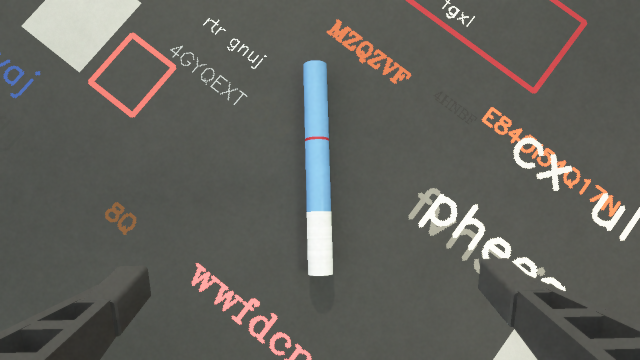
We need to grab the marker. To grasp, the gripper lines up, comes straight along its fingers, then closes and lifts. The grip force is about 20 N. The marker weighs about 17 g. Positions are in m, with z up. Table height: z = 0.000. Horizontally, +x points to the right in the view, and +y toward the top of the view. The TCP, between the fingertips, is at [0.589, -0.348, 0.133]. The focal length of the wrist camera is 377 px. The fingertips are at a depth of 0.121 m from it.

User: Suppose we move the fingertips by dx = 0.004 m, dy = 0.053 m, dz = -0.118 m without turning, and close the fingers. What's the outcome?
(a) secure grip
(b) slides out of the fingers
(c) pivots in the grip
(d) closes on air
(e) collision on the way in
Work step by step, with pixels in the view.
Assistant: Open fingertips: [239, 168] and [402, 165]
Their height above the table: 0.015 m
Way in: clear.
The fingers overlap it by 0.002 m from their tips.
They meet a corner or a slope.
That's too steep for friction to hold.
Answer: b

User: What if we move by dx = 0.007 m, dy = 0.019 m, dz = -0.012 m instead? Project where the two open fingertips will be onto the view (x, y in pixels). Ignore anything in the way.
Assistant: [188, 222] and [482, 216]

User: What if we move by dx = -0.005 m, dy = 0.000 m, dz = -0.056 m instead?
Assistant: [191, 262] and [415, 257]
